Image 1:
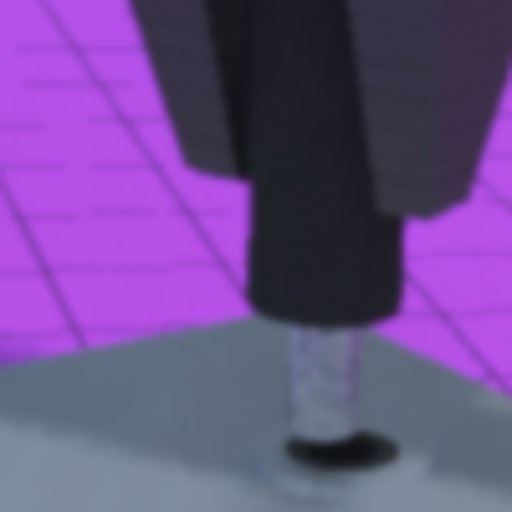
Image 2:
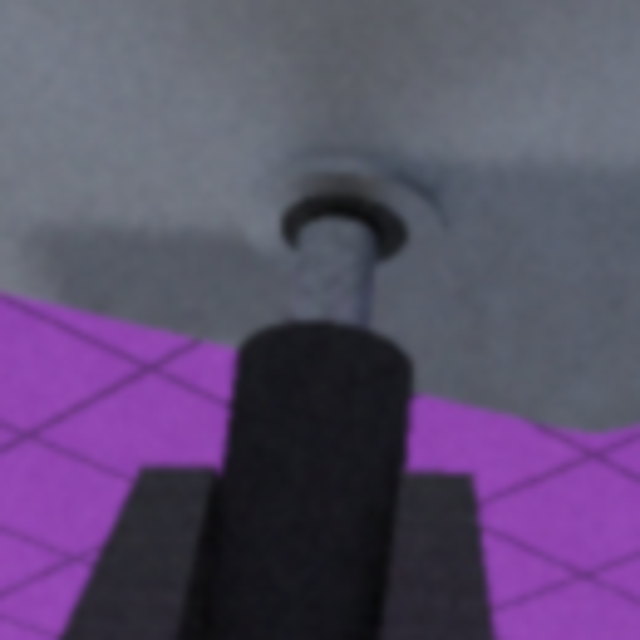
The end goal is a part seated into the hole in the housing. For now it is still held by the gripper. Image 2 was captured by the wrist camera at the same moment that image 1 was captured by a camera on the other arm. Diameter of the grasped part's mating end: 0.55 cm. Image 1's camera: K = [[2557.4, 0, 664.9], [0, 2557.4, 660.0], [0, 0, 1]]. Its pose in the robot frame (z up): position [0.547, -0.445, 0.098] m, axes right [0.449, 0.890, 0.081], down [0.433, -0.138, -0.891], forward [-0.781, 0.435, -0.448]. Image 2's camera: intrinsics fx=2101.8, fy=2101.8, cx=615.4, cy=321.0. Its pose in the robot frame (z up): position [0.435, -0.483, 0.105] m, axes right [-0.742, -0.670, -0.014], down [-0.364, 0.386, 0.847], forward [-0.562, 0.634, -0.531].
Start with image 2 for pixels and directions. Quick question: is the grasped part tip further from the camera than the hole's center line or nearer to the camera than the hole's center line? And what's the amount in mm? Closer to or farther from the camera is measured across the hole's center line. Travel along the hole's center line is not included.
nearer, 3.2 mm
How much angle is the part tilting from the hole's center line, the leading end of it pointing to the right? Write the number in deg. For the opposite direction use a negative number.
0
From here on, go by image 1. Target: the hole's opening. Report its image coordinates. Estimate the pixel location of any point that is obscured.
(342, 449)
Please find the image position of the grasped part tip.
(322, 436)
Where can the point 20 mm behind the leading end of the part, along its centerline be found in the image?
(327, 189)
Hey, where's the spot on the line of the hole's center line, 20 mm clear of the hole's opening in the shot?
(348, 208)
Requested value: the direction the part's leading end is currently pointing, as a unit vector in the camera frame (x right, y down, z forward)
[-0.08, 0.89, 0.45]
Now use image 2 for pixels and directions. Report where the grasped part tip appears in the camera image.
(338, 231)
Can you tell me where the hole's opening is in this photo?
(344, 230)
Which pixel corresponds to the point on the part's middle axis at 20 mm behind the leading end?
(313, 486)
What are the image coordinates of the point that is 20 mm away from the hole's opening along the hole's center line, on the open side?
(319, 478)
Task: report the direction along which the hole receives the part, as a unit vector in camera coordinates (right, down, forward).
[0.01, -0.85, 0.53]
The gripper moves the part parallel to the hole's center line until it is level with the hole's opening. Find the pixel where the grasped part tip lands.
(341, 205)
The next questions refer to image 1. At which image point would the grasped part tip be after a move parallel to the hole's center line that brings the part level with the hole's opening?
(321, 462)
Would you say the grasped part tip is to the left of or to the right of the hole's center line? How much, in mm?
left, 1.6 mm
